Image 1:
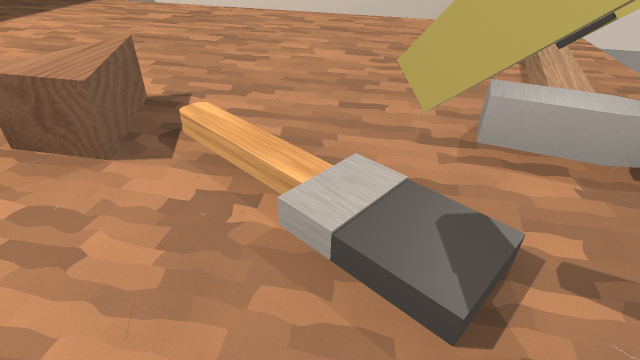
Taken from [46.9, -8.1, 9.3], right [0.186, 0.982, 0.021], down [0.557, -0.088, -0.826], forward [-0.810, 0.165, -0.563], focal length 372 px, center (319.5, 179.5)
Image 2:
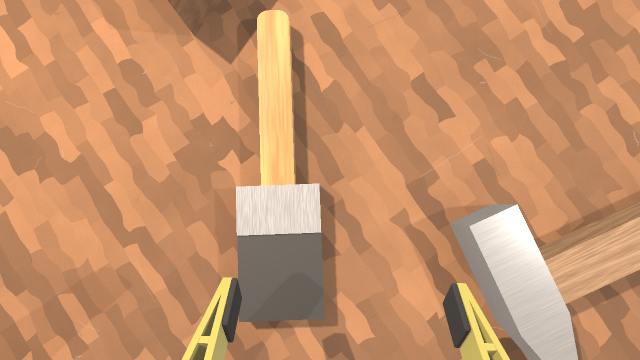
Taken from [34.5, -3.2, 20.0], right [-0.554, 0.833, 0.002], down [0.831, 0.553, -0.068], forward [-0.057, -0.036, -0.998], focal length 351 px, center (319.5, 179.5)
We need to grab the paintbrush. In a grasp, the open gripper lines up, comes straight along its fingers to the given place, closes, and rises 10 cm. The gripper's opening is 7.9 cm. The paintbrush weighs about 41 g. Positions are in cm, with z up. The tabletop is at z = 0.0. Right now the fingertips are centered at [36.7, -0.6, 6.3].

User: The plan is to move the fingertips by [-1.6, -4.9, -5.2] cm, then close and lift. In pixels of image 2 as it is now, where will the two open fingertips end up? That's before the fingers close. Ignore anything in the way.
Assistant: [204, 188] and [351, 192]

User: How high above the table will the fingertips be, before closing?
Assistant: 1.1 cm

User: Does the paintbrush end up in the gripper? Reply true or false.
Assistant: true

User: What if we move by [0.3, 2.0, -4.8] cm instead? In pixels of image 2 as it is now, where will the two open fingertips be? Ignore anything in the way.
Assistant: [290, 292] and [442, 296]

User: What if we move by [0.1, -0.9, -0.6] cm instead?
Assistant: [223, 275] and [420, 280]

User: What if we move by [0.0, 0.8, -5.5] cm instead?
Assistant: [275, 271] and [422, 275]
